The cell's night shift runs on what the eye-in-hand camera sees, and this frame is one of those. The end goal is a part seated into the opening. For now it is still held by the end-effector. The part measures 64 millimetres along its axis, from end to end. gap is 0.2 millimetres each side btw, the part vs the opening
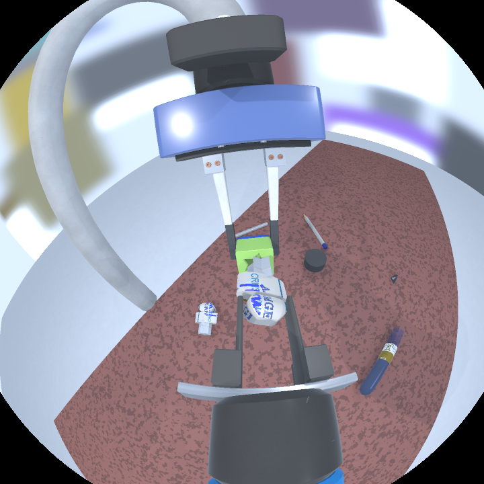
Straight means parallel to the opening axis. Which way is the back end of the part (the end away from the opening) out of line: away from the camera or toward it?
Away from the camera
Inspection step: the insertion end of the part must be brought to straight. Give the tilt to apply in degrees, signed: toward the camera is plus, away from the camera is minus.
-3.0°
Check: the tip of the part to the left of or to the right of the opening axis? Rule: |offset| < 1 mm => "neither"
right
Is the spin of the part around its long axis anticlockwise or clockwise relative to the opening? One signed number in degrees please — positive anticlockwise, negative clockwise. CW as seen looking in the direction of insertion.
-26.5
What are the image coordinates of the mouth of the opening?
(255, 264)
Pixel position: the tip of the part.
(259, 264)
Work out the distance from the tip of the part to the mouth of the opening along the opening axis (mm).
4 mm
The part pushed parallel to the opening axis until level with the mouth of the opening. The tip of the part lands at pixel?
(259, 261)
